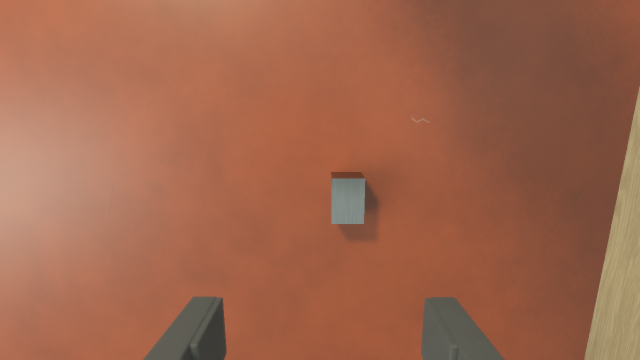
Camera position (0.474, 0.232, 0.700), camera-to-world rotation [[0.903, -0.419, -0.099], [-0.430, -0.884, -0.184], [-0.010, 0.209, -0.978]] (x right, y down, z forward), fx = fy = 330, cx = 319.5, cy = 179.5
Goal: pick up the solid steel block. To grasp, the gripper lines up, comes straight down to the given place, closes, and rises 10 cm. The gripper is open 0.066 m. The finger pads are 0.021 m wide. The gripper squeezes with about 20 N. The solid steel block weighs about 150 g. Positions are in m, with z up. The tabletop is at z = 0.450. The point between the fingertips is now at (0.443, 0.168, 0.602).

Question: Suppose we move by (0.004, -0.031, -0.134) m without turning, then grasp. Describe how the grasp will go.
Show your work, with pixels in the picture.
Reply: Open fingertips: (301, 241) and (389, 242)
Their height above the table: 0.019 m
Way in: clear.
Between the pads: nothing. They close 0.006 m to the side of it.
Answer: The fingers miss it, and close on air.

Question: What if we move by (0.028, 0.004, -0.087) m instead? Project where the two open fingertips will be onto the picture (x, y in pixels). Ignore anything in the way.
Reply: (308, 206) and (421, 206)

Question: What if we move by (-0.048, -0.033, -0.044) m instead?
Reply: (197, 358) and (330, 358)

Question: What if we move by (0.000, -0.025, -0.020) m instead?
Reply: (269, 342) and (430, 343)

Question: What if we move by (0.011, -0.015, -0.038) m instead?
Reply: (287, 288) and (432, 289)

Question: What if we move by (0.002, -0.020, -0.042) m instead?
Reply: (276, 301) and (416, 301)

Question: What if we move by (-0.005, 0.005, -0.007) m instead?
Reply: (210, 305) and (396, 306)
